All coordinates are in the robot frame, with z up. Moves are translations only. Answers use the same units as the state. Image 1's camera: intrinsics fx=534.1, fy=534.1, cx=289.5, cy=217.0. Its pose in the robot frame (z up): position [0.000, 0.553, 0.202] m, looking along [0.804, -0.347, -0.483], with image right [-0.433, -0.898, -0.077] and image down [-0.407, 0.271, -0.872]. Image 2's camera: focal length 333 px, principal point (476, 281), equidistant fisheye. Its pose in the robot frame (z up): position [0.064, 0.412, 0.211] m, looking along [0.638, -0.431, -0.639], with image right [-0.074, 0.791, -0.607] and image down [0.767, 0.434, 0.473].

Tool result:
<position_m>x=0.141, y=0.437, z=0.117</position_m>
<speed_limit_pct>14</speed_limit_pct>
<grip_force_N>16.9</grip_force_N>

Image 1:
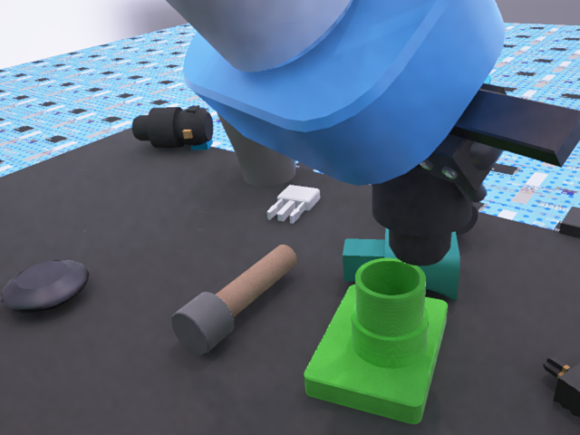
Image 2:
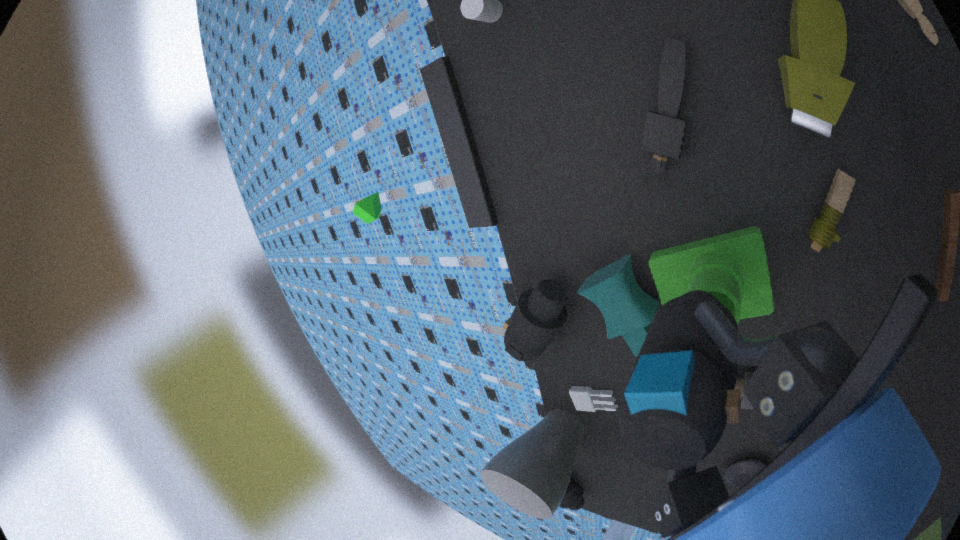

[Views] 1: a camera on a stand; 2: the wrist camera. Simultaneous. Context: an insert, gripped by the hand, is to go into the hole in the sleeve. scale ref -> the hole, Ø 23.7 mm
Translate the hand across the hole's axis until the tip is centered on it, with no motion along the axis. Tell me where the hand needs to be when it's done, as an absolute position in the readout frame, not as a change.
x=0.147, y=0.446, z=0.117
